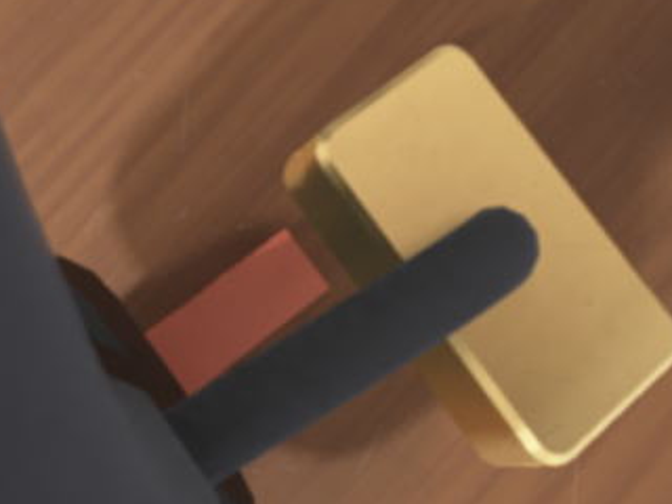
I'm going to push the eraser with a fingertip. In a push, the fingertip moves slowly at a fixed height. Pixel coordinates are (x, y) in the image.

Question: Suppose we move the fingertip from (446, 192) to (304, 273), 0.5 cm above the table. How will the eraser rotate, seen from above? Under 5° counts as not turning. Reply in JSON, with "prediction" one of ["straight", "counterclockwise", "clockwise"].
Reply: {"prediction": "straight"}
